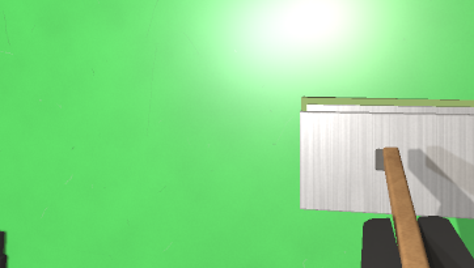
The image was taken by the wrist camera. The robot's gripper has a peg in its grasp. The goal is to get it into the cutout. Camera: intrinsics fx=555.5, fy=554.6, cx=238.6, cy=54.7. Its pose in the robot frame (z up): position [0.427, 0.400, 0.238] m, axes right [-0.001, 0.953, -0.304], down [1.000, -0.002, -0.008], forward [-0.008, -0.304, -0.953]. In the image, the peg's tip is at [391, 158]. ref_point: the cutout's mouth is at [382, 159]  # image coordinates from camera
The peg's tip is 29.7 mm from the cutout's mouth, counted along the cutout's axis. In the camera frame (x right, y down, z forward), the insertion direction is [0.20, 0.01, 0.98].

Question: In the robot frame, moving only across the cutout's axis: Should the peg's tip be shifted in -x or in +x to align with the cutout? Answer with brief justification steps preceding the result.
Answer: Move right ≈ -1.2 mm, along [0.00, 0.99, -0.10]
Move down in the image ≈ 5.6 mm, along [1.00, 0.00, 0.00]
x: -1.2 × 0.0 + 5.6 × 1.0 = 5.6 mm
Final answer: +x

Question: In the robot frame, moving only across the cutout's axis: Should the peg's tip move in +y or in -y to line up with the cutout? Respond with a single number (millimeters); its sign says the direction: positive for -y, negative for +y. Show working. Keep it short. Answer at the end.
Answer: Move right ≈ -1.2 mm, along [0.00, 0.99, -0.10]
Move down in the image ≈ 5.6 mm, along [1.00, 0.00, 0.00]
y: -1.2 × 0.99 + 5.6 × 0.0 = -1.2 mm
Final answer: 1.2

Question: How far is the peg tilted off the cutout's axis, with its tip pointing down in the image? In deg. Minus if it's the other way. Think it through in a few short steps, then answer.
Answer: Tip at [391, 158]
50 mm back along its center line: [409, 243]
If it were straight, that would be at [407, 201]
The difference has a component of 43.2 px down in the image
At about 4.84 px/mm, that's 43.2 / 4.84 = 8.9 mm
Its back end leans asin(8.9 / 50) = 10° that way, so its tip points up in the image
Final answer: -10

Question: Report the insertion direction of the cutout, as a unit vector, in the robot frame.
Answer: [0.00, -0.10, -0.99]

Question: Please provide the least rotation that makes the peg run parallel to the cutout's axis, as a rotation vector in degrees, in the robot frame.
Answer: [1, -10, 1]

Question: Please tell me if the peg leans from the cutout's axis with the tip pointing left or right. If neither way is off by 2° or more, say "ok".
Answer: ok

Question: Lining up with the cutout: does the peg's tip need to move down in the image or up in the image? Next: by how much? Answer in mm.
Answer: down, 5.6 mm

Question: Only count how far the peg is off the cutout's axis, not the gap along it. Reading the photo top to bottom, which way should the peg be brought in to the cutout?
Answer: Toward the bottom
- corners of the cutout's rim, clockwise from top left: [374, 148], [389, 149], [389, 171], [375, 170]
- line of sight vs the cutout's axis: 10°
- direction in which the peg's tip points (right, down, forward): [0.19, -0.17, 0.97]
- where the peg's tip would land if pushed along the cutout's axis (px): [385, 143]
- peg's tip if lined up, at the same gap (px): [387, 177]
